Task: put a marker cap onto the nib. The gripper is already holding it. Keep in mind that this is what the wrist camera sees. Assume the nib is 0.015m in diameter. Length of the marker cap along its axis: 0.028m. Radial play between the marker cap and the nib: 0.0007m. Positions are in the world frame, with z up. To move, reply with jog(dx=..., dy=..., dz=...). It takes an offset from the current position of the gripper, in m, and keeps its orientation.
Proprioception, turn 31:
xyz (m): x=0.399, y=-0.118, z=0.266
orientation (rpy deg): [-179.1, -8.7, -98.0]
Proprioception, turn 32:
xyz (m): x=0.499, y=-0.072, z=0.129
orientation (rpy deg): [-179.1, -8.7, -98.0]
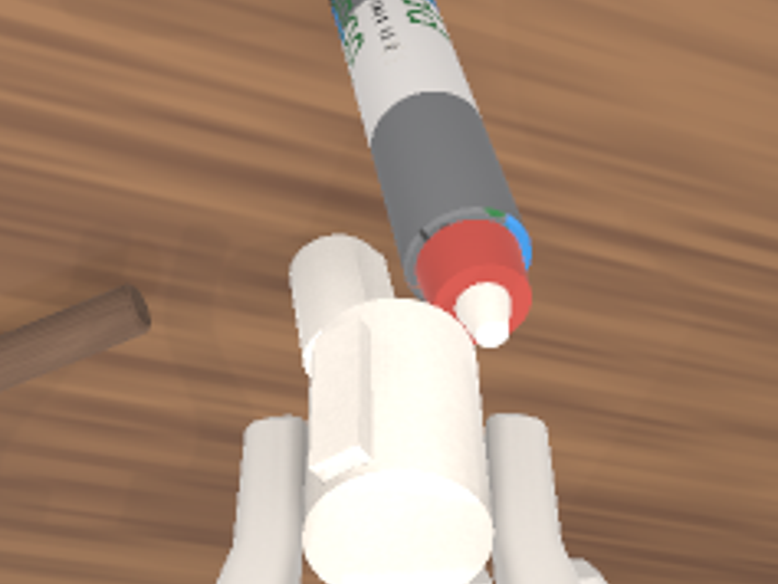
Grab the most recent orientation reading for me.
[-179.1, -8.7, -98.0]
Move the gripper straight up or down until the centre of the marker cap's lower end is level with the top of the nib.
jog(dx=0.000, dy=0.000, dz=-0.012)
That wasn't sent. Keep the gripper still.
jog(dx=0.000, dy=0.000, dz=0.000)
